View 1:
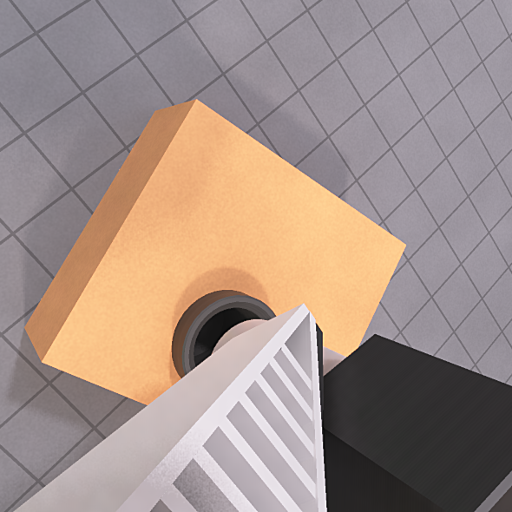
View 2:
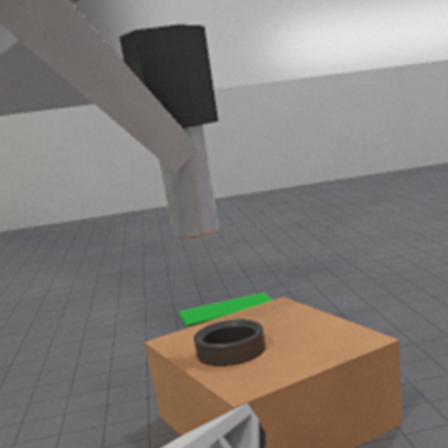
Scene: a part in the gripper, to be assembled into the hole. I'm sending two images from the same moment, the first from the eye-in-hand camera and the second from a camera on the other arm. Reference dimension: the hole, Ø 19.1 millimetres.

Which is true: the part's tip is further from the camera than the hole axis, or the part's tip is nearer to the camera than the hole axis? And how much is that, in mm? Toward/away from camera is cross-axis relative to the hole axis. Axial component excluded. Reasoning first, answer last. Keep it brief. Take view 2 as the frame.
View 2: tip at [196, 233], hole at [228, 331]
View 1: tip at [249, 364], hole at [235, 350]
Let g be the gap along the axis, d the offset away from view 2's camera, and s the offset to the right in view 2
s ≈ -5.5 mm
In view 2 it looks 36.1 mm out along the axis: 0.93 g + 0.36 d = 36.1
In view 1 it looks 3.5 mm out along the axis: 0.47 g - 0.83 d + 0.3 s = 3.5
Solving: g = 33.8 mm, d = 12.9 mm
So: further, 12.9 mm
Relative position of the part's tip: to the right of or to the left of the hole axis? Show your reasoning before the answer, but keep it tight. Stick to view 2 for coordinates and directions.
Tip at [196, 233], hole at [228, 331]
Gap along the axis ≈ 33.8 mm
Pushed straight in, it lands at [211, 322]
Its miss has a component of 15.0 px to the left
Scale that way ≈ 2.72 px/mm
Offset = 15.0 / 2.72 = 5.5 mm
So: left
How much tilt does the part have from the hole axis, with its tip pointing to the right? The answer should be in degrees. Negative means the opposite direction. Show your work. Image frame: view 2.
Tip at [196, 233]
50 mm back along its center line: [170, 83]
If it were straight, that would be at [170, 83]
The difference has a component of 0.0 px to the left
At about 3.08 px/mm, that's 0.0 / 3.08 = 0.0 mm
Its rear end leans asin(0.0 / 50) = 0° that way
So: 0
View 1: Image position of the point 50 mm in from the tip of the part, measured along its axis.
[444, 489]
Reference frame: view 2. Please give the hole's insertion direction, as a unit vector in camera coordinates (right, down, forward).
[0.12, 0.92, 0.37]
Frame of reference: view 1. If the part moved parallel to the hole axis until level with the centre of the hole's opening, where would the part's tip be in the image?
[186, 323]
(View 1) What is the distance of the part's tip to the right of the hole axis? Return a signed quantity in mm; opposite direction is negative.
-11.8
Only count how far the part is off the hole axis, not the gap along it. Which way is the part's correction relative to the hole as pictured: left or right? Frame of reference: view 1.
Right
